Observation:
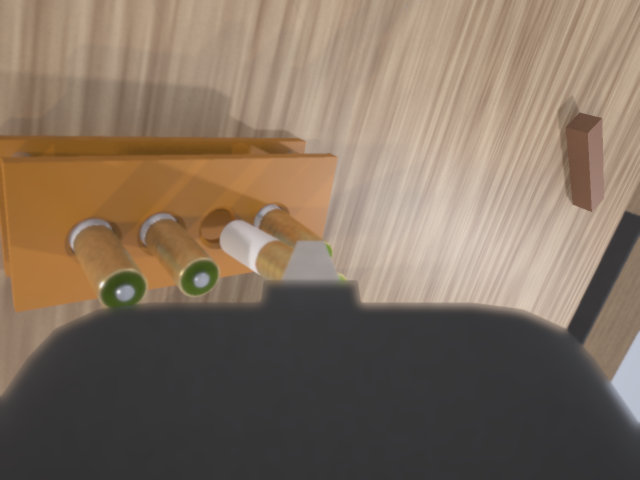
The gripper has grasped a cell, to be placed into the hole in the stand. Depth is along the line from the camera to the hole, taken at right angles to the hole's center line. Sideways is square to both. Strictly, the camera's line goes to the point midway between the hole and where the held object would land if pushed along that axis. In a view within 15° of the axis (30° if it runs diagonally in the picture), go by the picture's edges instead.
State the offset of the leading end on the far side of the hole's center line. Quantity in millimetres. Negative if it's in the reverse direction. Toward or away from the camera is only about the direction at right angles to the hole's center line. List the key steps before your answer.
Leading end at (235, 237), hole at (220, 228)
Gap along the axis ≈ 4.5 mm
Pushed straight in, it lands at (228, 230)
Its miss has a component of 7.5 px away from the camera
Scale that way ≈ 2.73 px/mm
Offset = 7.5 / 2.73 = 2.7 mm
Answer: 2.7

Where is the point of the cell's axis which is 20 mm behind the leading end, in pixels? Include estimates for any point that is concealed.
(273, 259)

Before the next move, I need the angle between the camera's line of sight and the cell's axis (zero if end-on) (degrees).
35°

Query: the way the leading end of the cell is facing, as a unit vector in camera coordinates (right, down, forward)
[-0.61, -0.29, 0.73]
